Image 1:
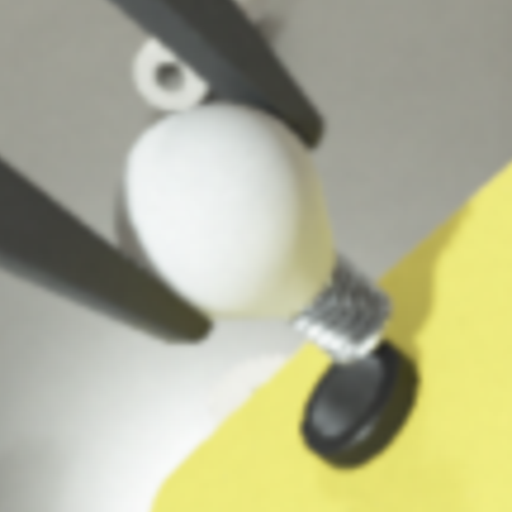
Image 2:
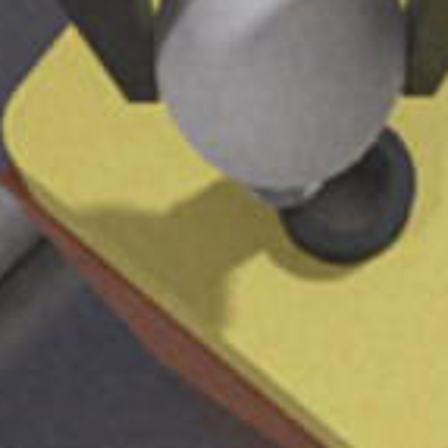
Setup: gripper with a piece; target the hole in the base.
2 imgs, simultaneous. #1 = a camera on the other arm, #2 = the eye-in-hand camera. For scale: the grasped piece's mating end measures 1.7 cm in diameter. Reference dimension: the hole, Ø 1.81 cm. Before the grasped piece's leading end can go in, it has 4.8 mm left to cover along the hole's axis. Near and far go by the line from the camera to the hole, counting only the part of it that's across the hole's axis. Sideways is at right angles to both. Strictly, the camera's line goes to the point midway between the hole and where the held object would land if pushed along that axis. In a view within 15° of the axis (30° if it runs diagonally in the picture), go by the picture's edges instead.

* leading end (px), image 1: [362, 328]
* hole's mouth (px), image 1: [346, 394]
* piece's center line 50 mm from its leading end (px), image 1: [174, 174]
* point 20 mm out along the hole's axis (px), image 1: [274, 339]
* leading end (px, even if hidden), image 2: [281, 163]
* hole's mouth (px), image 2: [346, 182]
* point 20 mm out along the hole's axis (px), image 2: [351, 133]
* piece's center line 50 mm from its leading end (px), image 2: [279, 9]
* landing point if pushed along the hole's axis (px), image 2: [282, 174]
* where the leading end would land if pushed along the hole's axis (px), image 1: [378, 341]
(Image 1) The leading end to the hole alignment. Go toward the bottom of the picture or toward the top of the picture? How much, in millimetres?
down, 12.0 mm
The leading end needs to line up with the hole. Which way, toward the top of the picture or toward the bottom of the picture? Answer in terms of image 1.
down
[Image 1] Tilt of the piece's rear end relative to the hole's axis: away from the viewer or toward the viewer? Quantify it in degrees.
0 deg
